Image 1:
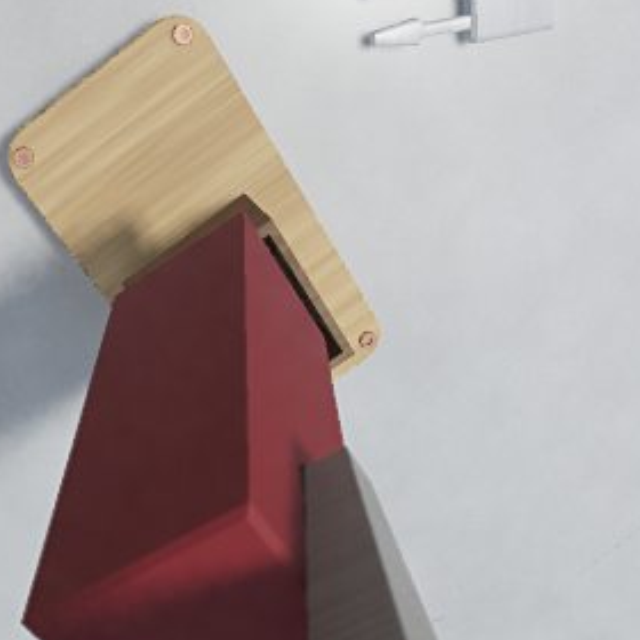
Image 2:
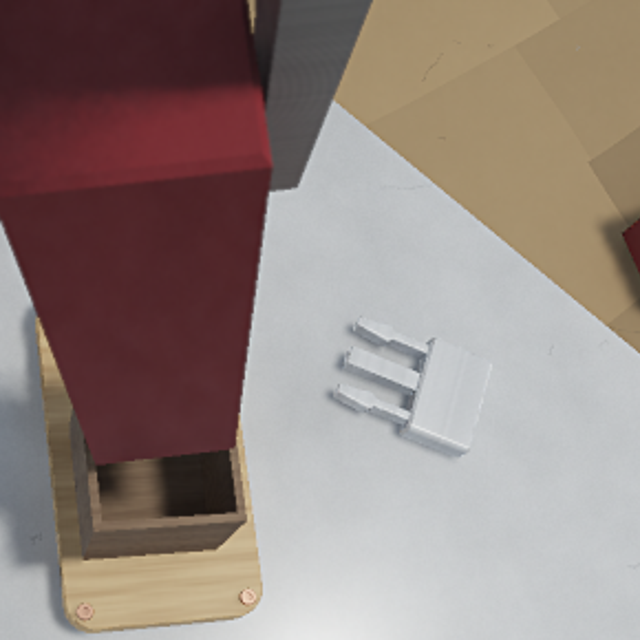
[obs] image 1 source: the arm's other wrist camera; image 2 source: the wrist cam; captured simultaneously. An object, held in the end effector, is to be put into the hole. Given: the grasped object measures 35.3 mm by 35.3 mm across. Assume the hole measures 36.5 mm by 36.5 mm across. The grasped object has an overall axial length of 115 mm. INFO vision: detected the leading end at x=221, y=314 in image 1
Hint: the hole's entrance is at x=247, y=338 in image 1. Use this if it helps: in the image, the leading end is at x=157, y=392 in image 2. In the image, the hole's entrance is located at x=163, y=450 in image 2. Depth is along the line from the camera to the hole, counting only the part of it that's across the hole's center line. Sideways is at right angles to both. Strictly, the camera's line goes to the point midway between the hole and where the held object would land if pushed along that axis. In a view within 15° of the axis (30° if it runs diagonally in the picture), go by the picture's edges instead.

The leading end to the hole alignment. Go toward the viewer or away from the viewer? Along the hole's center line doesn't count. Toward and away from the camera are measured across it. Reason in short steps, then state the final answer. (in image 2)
Image 2: leading end at x=157, y=392, hole at x=163, y=450
Image 1: leading end at x=221, y=314, hole at x=247, y=338
Let g be the gap along the axis, d the offset away from image 2's camera, and s the offset to the right in image 2
s ≈ -7.6 mm
In image 2 it looks 12.5 mm out along the axis: 0.36 g + 0.93 d + 0.04 s = 12.5
In image 1 it looks -7.8 mm out along the axis: 0.35 g - 0.84 d + 0.42 s = -7.8
Solving: g = 10.3 mm, d = 9.8 mm
=> toward

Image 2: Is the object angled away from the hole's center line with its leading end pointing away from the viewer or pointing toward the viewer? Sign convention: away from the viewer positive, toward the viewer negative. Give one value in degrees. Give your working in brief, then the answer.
Leading end at x=157, y=392
50 mm back along its center line: x=146, y=298
If it were straight, that would be at x=197, y=296
The difference has a component of 21.8 px toward the viewer
At about 4.51 px/mm, that's 21.8 / 4.51 = 4.8 mm
Its tail end leans asin(4.8 / 50) = 6° that way, so its leading end points away from the viewer
=> 6

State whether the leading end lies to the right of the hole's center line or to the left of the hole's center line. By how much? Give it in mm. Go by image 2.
left, 7.6 mm

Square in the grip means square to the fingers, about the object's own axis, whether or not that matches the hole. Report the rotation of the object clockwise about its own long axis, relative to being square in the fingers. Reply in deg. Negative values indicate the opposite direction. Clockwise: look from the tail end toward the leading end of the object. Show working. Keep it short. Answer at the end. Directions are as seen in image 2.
Across its leading end, its midline runs from x=93, y=399 to x=221, y=384
Square in the fingers, that would run from x=93, y=399 to x=221, y=384
So it's rolled about 0°
=> 0

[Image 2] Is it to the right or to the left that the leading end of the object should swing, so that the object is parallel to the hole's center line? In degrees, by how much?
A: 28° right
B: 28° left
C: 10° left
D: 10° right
C
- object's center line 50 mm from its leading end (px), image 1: x=217, y=418
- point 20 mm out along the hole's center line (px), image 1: x=263, y=364
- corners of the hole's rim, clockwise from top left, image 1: x=145, y=323, x=269, y=233, x=343, y=352, x=227, y=432
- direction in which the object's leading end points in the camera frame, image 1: [0.01, -0.58, 0.81]
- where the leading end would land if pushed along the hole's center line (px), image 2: x=151, y=406
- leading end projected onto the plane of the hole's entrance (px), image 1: x=214, y=302

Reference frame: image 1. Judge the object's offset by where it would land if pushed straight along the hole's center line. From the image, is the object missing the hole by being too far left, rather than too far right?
Yes

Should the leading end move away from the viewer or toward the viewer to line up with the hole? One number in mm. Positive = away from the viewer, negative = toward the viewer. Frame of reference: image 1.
12.2

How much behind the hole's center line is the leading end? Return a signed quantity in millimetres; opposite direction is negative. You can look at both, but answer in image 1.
-12.2
